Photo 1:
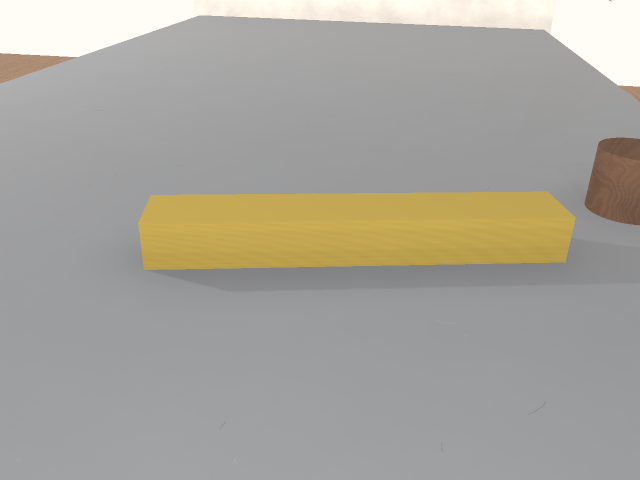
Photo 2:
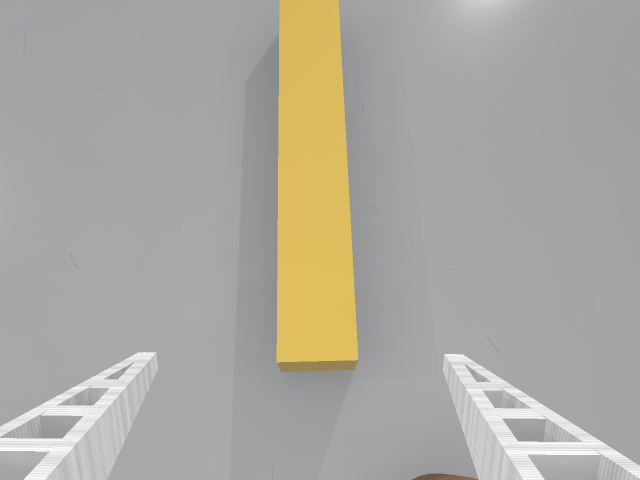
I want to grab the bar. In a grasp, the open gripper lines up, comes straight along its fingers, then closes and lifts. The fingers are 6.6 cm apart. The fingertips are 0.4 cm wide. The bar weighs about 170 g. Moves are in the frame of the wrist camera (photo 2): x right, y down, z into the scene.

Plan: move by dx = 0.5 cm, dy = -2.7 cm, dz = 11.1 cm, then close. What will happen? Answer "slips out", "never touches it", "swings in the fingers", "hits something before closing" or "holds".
never touches it

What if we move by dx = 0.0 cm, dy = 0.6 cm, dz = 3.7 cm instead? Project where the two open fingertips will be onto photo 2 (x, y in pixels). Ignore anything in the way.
(196, 350) and (413, 352)

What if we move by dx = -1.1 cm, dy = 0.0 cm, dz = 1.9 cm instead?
(138, 343) and (384, 344)
